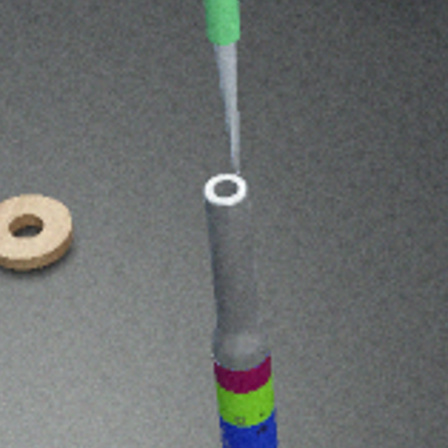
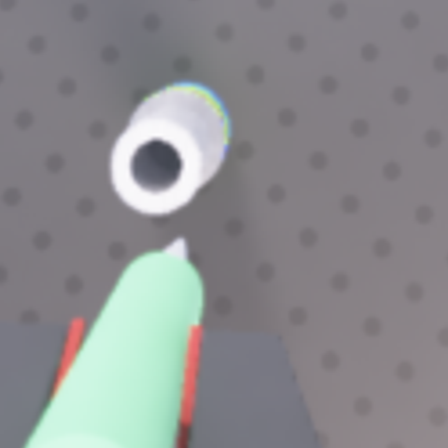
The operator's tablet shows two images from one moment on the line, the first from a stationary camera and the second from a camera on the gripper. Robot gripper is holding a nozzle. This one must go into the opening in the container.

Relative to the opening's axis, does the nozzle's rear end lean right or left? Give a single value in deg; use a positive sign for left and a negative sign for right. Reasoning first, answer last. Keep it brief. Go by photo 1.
Tip at (236, 174)
50 mm back along its center line: (221, 9)
If it were straight, that would be at (221, 9)
The difference has a component of 0.0 px right
At about 4.58 px/mm, that's 0.0 / 4.58 = 0.0 mm
Its rear end leans asin(0.0 / 50) = 0° that way
=> 0
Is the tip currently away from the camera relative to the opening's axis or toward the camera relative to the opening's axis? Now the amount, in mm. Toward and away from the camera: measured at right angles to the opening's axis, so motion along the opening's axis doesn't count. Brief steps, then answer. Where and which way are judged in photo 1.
Tip at (236, 174), opening at (225, 188)
Gap along the axis ≈ 11.5 mm
Pushed straight in, it lands at (240, 210)
Its miss has a component of 22.6 px toward the camera
Scale that way ≈ 2.96 px/mm
Offset = 22.6 / 2.96 = 7.6 mm
=> Toward, 7.6 mm
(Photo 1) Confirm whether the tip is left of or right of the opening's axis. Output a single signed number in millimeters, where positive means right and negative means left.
+2.9
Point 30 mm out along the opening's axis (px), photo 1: (216, 94)
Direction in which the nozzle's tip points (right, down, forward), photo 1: [-0.01, 0.76, 0.65]
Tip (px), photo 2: (180, 244)
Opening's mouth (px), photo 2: (156, 166)
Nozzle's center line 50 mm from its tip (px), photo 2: (155, 308)
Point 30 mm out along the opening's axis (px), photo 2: (140, 186)
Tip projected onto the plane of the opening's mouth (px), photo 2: (184, 233)
